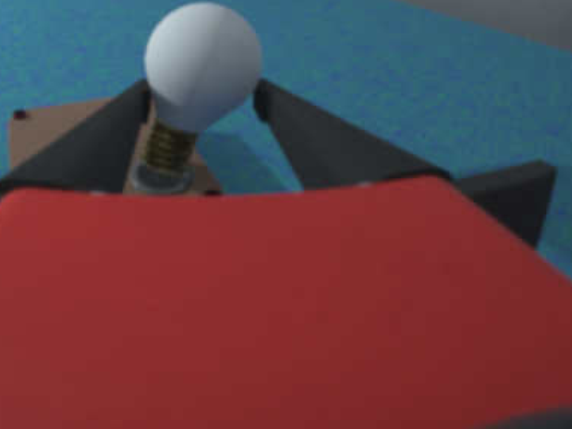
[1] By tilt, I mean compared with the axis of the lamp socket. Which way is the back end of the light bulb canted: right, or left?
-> It's canted right.

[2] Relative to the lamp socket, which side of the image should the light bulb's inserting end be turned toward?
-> Right

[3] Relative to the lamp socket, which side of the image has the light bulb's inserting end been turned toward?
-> Left

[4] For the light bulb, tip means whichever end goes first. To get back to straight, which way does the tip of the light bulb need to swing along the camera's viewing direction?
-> Away from the camera
